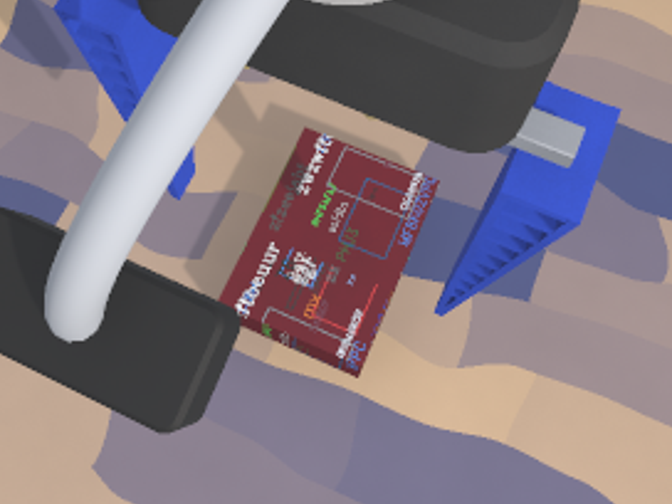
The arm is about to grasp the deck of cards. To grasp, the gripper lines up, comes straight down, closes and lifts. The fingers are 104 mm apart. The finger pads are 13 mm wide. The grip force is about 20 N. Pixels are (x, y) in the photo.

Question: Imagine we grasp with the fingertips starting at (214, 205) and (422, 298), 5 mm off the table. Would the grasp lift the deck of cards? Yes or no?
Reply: Yes
